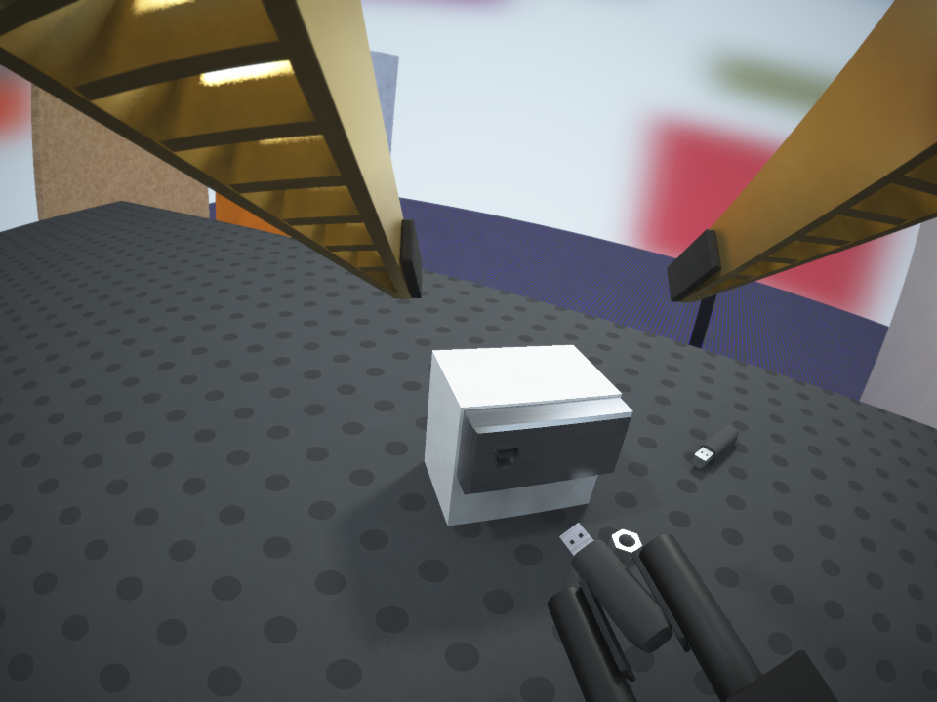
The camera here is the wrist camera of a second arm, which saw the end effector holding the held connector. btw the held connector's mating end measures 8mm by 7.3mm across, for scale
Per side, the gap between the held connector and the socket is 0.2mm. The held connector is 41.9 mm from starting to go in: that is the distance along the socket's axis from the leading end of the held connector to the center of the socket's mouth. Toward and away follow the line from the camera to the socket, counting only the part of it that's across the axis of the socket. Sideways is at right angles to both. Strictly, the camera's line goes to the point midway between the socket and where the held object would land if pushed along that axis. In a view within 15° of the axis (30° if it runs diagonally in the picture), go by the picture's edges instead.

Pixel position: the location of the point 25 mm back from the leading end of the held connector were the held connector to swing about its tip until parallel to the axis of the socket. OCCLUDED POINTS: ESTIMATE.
(606, 589)
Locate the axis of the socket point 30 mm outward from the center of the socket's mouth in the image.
(536, 509)
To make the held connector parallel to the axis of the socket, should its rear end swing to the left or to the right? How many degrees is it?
5° left
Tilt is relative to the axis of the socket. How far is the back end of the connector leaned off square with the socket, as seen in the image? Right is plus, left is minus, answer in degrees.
5°
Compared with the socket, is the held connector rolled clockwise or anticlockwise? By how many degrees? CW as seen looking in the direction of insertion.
35° anticlockwise
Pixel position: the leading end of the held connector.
(572, 534)
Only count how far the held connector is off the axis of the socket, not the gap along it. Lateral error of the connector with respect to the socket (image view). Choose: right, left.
Right
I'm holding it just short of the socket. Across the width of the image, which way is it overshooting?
To the right.
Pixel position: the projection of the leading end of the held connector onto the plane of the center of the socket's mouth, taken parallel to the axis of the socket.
(527, 460)
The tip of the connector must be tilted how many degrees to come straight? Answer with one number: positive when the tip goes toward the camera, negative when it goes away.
+8°
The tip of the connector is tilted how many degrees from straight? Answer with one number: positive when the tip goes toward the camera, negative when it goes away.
-8°
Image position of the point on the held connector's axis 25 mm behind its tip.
(609, 580)
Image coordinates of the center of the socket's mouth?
(506, 457)
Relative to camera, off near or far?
Far
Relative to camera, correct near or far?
Near
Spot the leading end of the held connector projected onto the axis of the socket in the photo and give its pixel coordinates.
(550, 533)
